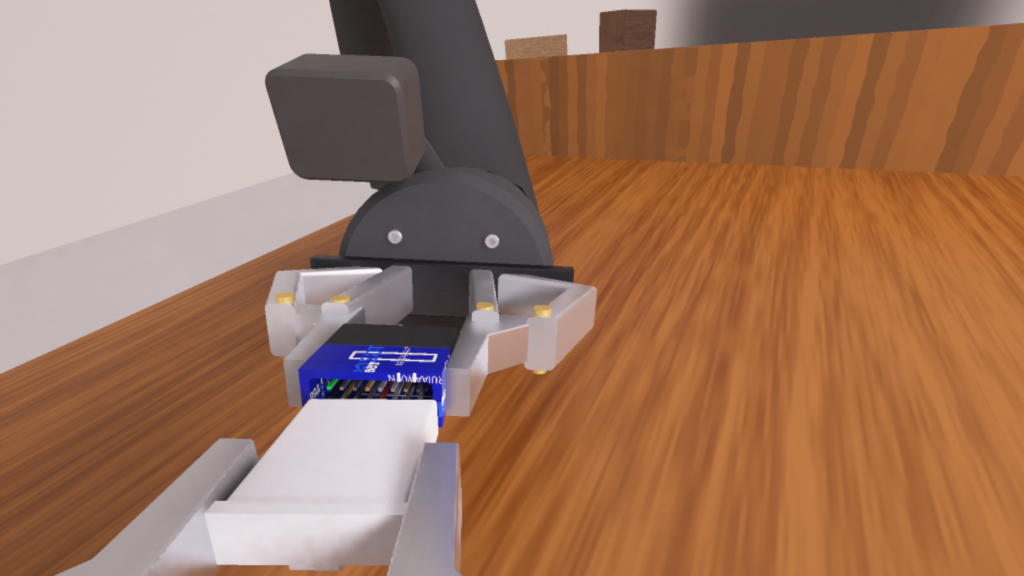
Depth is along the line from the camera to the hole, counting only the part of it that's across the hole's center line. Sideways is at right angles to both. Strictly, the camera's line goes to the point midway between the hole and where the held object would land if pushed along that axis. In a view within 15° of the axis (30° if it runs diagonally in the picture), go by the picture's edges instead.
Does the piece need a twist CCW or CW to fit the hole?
It needs a 1.8° twist CW.
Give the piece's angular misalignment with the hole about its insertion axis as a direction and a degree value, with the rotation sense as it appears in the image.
anticlockwise 1.8 deg
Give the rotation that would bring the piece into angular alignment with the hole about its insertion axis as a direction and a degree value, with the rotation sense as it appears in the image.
clockwise 1.8 deg
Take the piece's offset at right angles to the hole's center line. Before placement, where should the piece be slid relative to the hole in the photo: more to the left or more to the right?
It should be slid more to the left.
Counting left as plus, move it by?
2.0 mm
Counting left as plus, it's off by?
-2.0 mm
